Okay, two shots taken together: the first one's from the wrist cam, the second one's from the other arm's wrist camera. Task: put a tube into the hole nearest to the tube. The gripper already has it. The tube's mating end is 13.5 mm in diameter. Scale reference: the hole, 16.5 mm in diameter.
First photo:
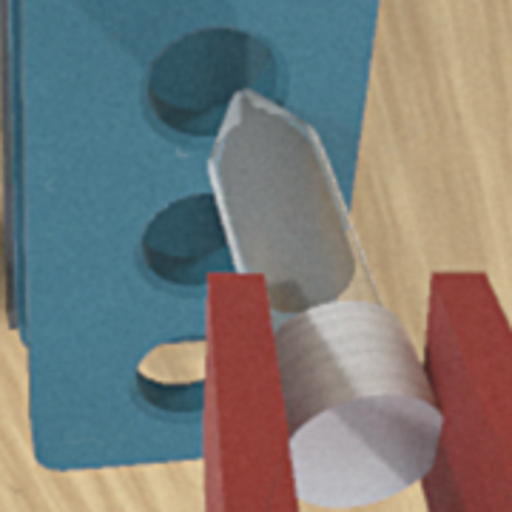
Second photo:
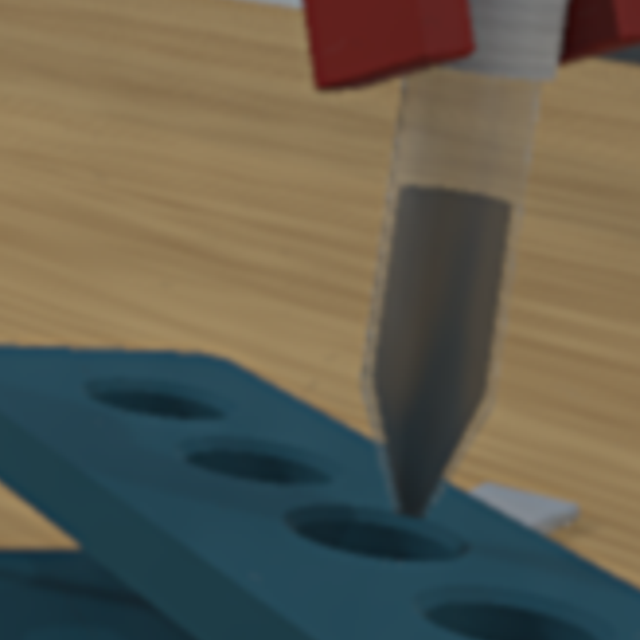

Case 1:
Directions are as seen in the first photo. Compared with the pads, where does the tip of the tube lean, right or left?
Left
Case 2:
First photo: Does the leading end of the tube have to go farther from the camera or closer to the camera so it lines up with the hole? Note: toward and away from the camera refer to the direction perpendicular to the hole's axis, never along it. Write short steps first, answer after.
The first photo: tip at x=245, y=100, hole at x=215, y=89
The second photo: tip at x=410, y=513, hole at x=376, y=532
Let g be the gap along the axis, d the offset away from the first photo's camera, and s the offset to the right in the first photo
s ≈ 3.1 mm
In the first photo it looks 2.4 mm out along the axis: 0.6 g + 0.8 d - 0.01 s = 2.4
In the second photo it looks 2.4 mm out along the axis: 0.97 g - 0.16 d + 0.19 s = 2.4
Solving: g = 2.1 mm, d = 1.5 mm
Answer: Closer
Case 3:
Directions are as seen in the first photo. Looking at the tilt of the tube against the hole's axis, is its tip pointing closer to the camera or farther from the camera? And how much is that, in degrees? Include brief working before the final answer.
If it were straight, the tube would be seen about 38° from end-on
It's seen about 38° from end-on
Its tail end leans 38 - 38 = 0°
Answer: 0°
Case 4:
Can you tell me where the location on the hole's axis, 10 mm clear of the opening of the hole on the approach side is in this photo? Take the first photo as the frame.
x=230, y=138
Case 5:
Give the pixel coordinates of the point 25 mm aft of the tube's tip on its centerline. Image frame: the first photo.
x=289, y=231
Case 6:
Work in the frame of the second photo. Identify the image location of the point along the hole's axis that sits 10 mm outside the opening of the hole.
x=390, y=434
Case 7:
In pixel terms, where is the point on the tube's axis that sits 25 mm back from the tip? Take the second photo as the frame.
x=445, y=267
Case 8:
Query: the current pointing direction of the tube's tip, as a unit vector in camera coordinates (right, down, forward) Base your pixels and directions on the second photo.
[-0.13, 0.99, 0.07]
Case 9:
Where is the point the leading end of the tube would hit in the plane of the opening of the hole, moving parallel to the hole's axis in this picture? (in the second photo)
x=407, y=533
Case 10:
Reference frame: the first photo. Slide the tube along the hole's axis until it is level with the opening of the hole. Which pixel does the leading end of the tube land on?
x=242, y=90
